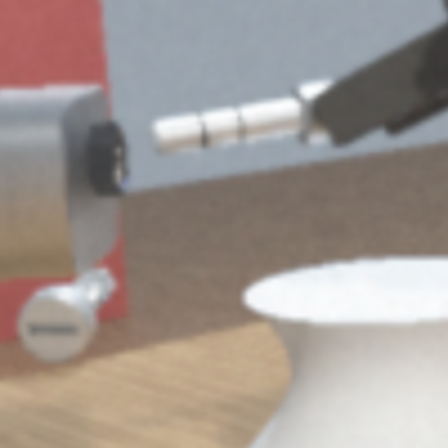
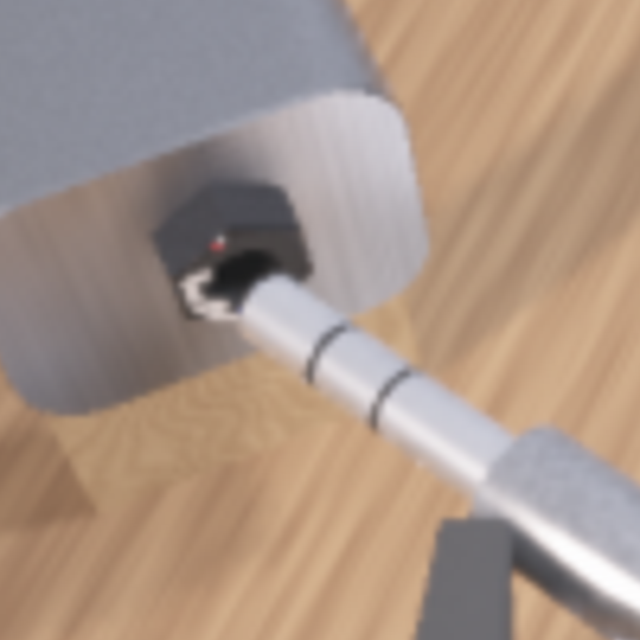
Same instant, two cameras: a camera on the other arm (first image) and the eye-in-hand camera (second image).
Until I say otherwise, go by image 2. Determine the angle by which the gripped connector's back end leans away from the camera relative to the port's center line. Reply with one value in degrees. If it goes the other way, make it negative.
-3
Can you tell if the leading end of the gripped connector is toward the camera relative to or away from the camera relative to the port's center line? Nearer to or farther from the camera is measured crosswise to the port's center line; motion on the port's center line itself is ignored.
toward
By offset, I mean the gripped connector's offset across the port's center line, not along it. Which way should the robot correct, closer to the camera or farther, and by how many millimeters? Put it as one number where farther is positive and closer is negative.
+3.4 mm
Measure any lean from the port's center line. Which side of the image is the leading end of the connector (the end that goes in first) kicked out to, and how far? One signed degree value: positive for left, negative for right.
25°
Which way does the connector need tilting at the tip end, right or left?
Right
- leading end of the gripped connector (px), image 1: (151, 139)
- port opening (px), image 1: (121, 159)
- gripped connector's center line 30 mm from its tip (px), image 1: (300, 115)
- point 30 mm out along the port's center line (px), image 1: (279, 152)
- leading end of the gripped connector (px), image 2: (260, 304)
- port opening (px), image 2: (244, 276)
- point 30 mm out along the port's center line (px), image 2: (360, 547)
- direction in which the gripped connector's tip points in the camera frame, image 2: [-0.74, -0.52, 0.42]
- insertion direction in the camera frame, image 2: [-0.39, -0.79, 0.47]
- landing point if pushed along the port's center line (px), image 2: (238, 252)
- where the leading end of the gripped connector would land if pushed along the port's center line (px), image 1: (120, 141)
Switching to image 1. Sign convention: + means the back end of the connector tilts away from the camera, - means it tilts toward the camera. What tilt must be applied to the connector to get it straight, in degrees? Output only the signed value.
-25
